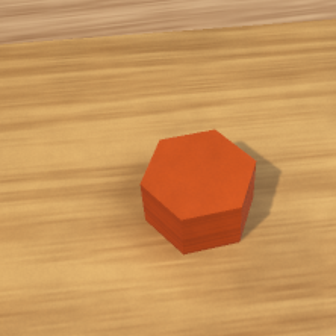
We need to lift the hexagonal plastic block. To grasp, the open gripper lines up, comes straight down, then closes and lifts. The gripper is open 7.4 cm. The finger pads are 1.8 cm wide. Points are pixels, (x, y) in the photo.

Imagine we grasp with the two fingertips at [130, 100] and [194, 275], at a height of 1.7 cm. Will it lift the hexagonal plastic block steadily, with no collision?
Yes.
